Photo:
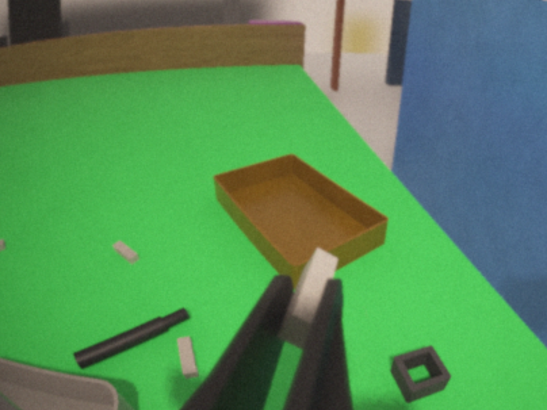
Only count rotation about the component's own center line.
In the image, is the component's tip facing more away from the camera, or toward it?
away
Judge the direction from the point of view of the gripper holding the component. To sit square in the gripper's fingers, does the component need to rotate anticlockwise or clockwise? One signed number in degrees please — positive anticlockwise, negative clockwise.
32
